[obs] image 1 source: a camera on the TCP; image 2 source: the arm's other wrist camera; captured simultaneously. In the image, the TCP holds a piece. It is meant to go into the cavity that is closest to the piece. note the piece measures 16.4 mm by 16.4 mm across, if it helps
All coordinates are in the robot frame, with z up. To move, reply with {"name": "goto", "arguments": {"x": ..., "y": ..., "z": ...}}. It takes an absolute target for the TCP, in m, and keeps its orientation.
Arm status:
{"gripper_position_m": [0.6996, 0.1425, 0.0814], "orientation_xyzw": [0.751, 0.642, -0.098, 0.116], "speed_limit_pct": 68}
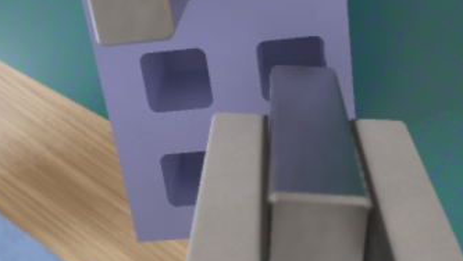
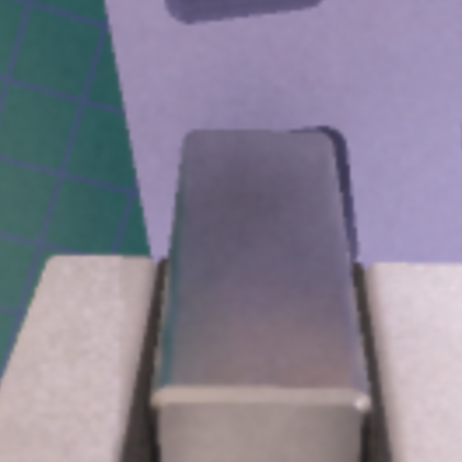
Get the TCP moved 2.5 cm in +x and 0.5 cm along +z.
{"name": "goto", "arguments": {"x": 0.7246, "y": 0.1425, "z": 0.0864}}
